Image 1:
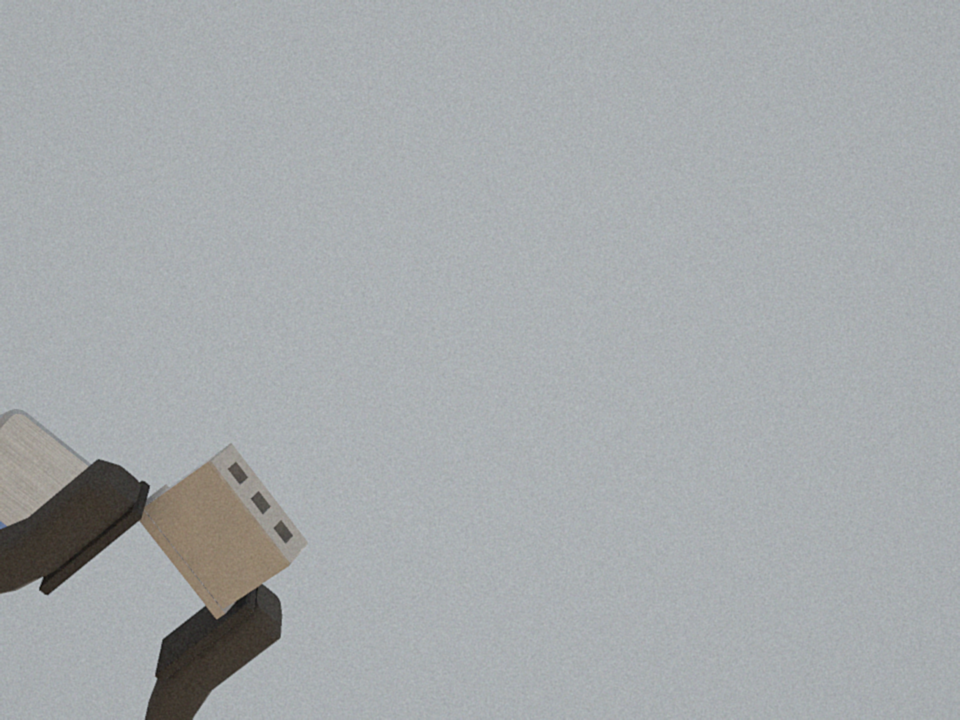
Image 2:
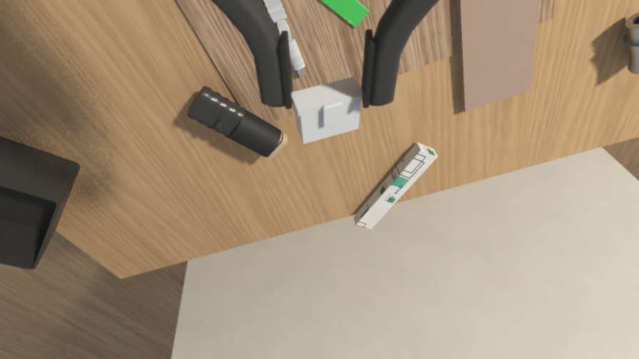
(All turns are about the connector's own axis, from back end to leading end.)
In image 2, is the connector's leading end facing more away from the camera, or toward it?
Away

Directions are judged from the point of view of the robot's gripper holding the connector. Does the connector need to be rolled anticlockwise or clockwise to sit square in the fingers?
Clockwise
